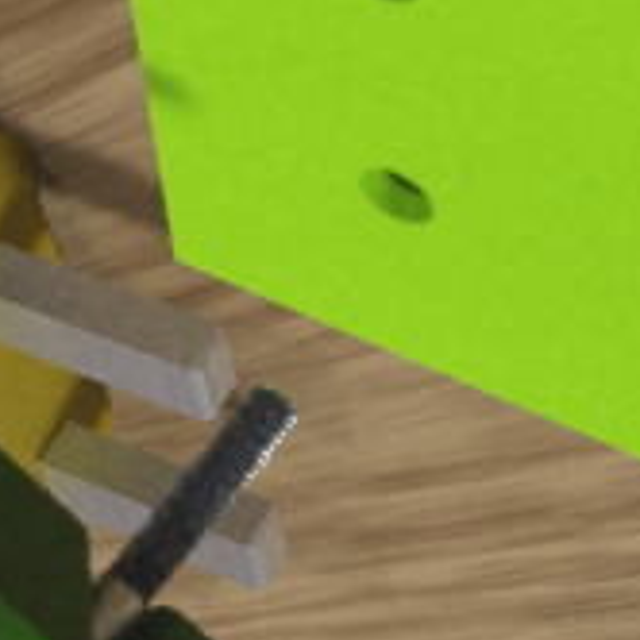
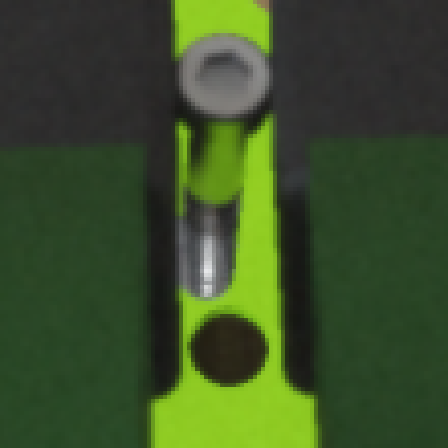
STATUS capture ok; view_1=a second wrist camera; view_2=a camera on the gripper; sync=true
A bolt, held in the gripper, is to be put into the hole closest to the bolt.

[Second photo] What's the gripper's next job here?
Swing the bolt's tail end 3 degrees left and 9 degrees toward the bottom of the picture, pivoting on its tip. Shift the bolt 1.1 mm right and 1.0 mm toward the bottom of the picture. Then slide it straight in.
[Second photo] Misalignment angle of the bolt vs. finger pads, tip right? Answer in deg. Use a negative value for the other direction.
-3
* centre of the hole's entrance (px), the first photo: (395, 196)
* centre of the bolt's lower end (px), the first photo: (278, 400)
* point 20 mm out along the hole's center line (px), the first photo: (210, 488)
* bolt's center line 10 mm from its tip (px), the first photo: (161, 545)
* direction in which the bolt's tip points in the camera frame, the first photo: [0.62, -0.72, 0.30]
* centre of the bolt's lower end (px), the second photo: (205, 275)
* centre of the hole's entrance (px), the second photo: (228, 346)
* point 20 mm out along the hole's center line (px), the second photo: (225, 264)
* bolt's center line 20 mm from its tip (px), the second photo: (220, 118)
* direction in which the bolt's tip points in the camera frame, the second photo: [-0.02, 0.52, 0.86]
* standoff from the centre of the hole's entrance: 13.2 mm
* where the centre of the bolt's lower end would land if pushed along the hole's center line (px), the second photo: (209, 328)
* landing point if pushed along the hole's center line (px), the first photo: (397, 212)
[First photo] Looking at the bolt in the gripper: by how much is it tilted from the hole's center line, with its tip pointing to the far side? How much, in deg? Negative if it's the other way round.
-7
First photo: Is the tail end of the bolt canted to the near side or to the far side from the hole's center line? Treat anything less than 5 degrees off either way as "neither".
far side
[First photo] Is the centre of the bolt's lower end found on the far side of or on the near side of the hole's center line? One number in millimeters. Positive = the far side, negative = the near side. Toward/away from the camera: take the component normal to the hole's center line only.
1.4
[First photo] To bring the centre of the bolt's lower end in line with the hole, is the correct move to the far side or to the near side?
near side
